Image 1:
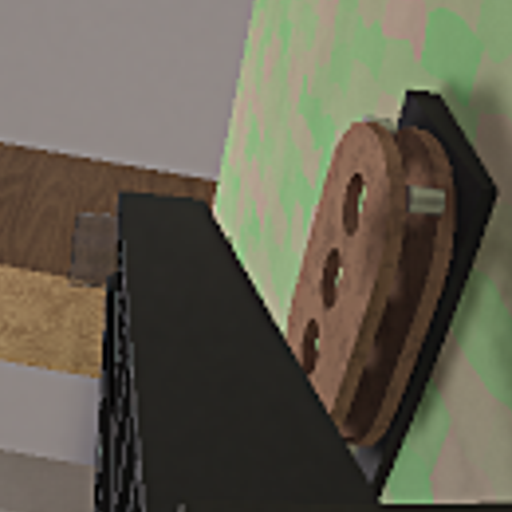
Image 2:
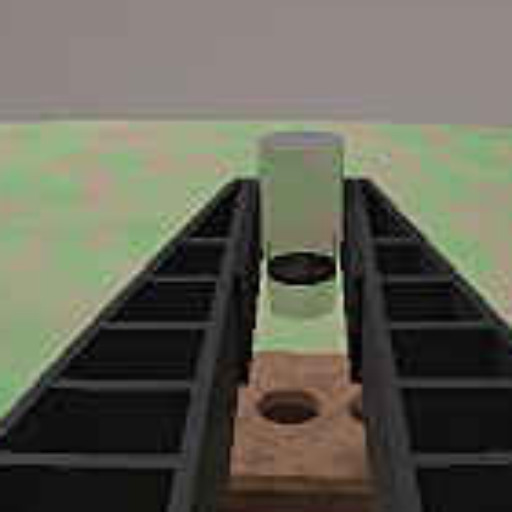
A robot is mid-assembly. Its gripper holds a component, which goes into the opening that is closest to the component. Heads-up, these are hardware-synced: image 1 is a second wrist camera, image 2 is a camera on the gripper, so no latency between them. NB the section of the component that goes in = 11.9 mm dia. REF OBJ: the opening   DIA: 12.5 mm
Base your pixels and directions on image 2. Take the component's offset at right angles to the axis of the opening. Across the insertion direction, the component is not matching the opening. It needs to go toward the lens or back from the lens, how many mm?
Back from the lens, 2 mm.
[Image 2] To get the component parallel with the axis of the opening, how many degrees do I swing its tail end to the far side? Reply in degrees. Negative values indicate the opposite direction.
-3
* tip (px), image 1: [226, 264]
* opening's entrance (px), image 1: [331, 279]
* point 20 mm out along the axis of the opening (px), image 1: [235, 268]
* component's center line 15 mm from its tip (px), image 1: [149, 256]
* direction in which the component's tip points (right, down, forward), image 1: [0.99, 0.12, 0.07]
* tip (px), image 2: [302, 306]
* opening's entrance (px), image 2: [289, 406]
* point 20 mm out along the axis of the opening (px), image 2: [290, 312]
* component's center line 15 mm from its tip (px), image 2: [301, 225]
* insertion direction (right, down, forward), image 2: [-0.08, 0.89, 0.45]
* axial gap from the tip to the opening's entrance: 2.3 cm
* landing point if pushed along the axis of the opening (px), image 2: [299, 413]
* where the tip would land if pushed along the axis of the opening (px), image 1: [336, 276]
